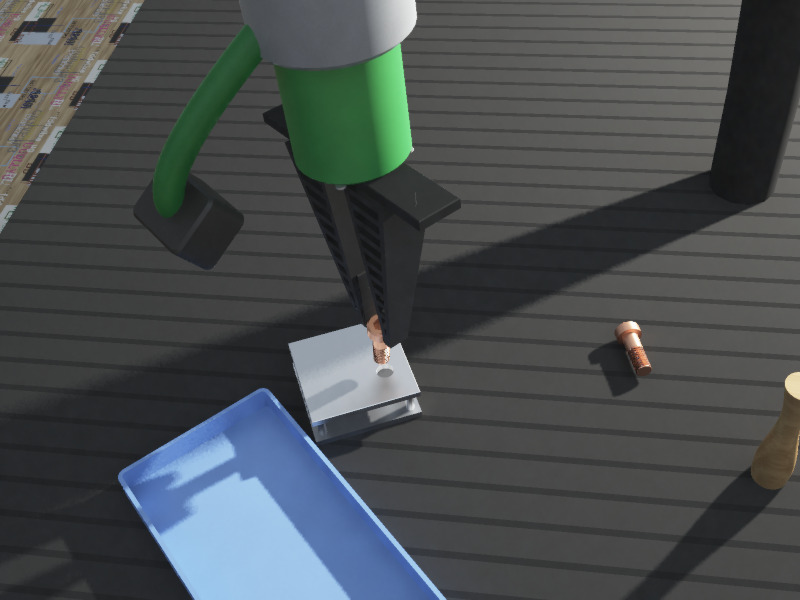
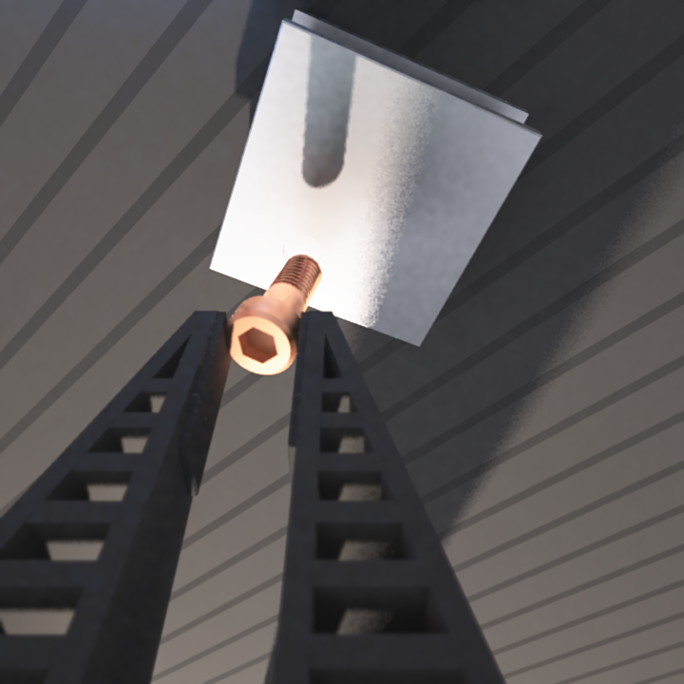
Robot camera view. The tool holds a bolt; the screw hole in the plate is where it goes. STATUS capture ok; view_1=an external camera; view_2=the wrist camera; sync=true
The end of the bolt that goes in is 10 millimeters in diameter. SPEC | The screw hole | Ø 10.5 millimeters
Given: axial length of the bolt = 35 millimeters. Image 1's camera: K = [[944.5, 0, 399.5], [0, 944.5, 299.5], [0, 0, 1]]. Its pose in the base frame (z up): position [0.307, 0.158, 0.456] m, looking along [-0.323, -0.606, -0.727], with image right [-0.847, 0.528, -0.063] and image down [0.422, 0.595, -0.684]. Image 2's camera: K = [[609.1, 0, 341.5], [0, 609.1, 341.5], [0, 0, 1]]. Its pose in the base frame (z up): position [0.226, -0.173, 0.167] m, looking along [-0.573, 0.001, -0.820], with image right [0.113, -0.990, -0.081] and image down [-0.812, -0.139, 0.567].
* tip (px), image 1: [381, 357]
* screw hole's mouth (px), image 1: [385, 370]
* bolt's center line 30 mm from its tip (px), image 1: [380, 328]
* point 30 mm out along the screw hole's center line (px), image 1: [381, 337]
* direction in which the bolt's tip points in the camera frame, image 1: [0.00, 0.59, 0.81]
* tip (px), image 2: [303, 271]
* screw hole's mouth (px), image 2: [302, 252]
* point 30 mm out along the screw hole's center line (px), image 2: [283, 313]
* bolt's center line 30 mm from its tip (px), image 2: [265, 334]
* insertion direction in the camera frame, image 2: [0.08, -0.57, 0.82]
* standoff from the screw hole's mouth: 10 mm
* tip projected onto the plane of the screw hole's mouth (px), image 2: [309, 252]
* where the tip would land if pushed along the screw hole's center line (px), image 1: [383, 368]
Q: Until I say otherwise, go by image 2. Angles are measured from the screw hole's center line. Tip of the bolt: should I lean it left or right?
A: Left.
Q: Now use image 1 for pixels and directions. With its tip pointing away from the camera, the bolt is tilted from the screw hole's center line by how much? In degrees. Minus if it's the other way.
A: 8
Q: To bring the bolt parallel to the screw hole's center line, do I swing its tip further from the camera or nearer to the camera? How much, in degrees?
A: nearer, 8 degrees
